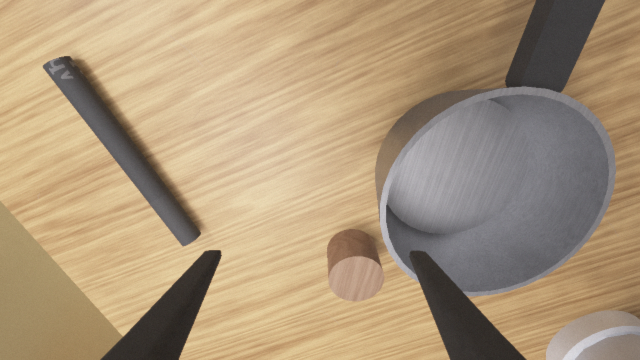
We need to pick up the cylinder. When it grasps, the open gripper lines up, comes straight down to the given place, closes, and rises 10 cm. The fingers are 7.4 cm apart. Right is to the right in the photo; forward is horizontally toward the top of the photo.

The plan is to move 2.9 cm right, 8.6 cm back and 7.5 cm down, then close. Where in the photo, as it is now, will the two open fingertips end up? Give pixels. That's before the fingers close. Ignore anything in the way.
(305, 291) and (407, 291)

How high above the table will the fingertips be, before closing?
3.3 cm

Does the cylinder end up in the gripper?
No

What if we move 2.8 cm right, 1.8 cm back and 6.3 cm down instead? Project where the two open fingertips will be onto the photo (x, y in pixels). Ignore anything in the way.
(300, 216) and (422, 217)

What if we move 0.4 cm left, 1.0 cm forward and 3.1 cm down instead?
(229, 197) and (385, 198)

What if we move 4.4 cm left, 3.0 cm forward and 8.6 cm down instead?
(183, 129) and (304, 130)
